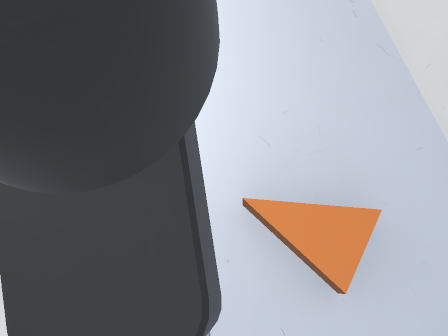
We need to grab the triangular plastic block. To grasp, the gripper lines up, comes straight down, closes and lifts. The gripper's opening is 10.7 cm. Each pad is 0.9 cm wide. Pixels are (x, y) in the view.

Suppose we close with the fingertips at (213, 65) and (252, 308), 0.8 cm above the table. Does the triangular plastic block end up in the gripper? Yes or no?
No
